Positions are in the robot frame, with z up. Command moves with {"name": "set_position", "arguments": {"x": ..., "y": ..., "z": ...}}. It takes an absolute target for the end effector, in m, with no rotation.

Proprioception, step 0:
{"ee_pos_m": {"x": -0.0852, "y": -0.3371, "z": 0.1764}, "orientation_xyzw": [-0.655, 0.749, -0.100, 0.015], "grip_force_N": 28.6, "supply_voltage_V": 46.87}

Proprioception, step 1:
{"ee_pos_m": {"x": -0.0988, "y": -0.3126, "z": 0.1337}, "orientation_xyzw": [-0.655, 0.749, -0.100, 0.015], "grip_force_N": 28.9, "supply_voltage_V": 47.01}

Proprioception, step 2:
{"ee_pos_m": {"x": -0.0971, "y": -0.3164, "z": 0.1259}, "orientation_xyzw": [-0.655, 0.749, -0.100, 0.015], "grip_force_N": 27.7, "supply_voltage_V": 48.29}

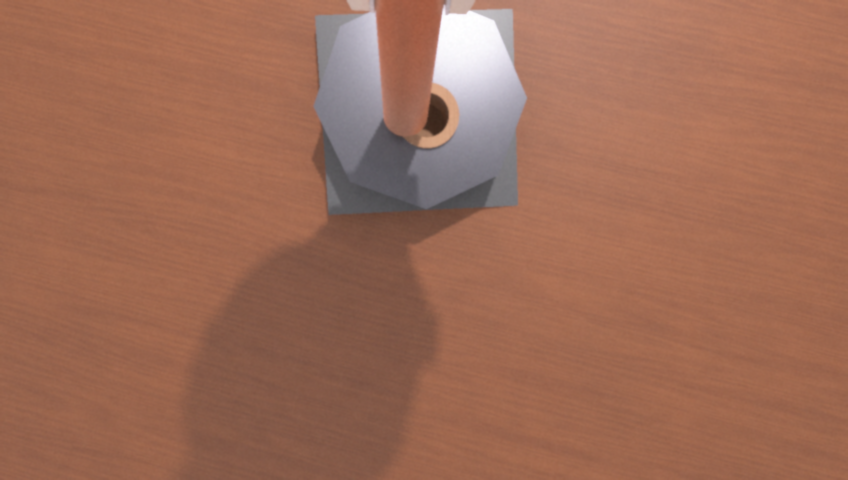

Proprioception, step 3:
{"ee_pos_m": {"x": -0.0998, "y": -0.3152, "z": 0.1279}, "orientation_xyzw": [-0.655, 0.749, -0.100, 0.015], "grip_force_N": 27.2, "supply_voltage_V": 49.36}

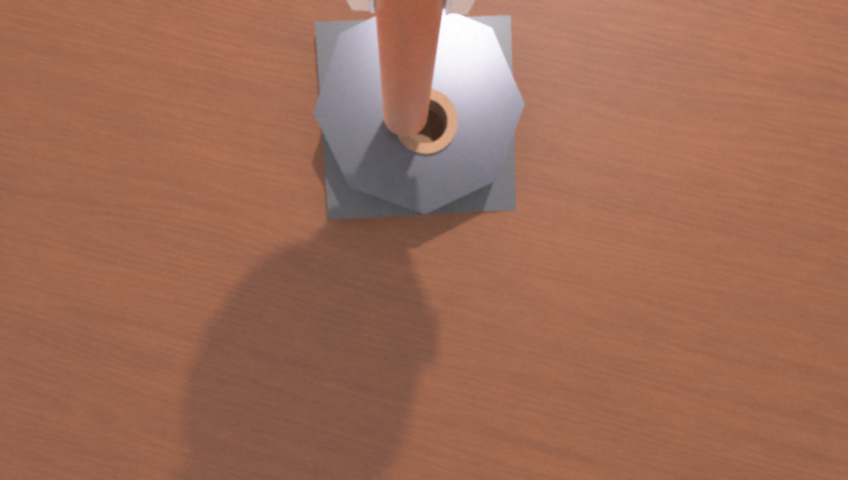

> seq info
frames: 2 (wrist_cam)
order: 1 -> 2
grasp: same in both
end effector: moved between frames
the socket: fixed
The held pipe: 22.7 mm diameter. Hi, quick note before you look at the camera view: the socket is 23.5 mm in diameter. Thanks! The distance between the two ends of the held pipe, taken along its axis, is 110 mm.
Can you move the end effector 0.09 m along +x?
{"name": "set_position", "arguments": {"x": -0.0098, "y": -0.3152, "z": 0.1279}}

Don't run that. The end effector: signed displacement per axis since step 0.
{"x": -0.0146, "y": 0.0219, "z": -0.0485}
